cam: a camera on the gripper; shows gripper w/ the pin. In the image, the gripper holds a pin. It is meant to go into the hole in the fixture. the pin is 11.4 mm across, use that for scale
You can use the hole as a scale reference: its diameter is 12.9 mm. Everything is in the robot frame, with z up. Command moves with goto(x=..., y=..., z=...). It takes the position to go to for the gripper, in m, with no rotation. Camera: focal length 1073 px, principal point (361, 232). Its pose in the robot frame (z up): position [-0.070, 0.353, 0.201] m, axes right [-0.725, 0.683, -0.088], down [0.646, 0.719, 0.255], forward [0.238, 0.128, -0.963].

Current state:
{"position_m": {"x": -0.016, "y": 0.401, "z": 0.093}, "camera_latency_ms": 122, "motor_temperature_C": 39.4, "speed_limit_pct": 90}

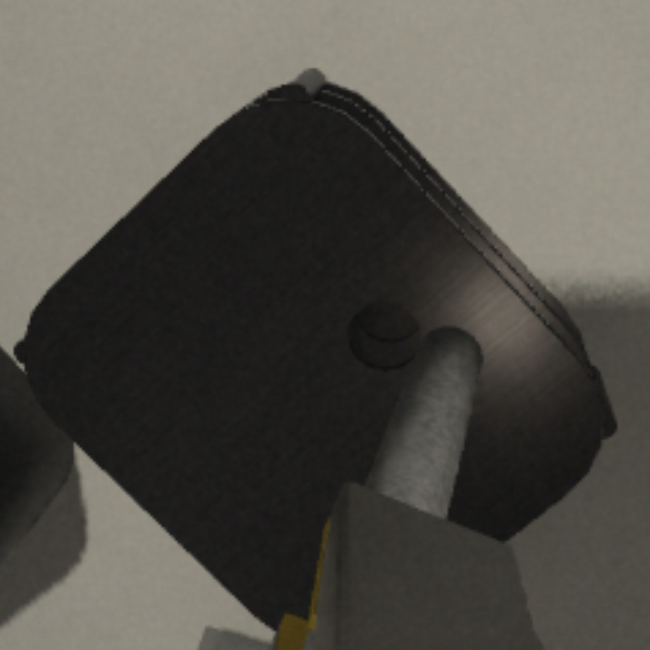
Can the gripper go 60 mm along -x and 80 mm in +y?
goto(x=-0.076, y=0.481, z=0.093)

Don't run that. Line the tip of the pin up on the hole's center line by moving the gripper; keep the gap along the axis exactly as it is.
goto(x=-0.009, y=0.391, z=0.093)
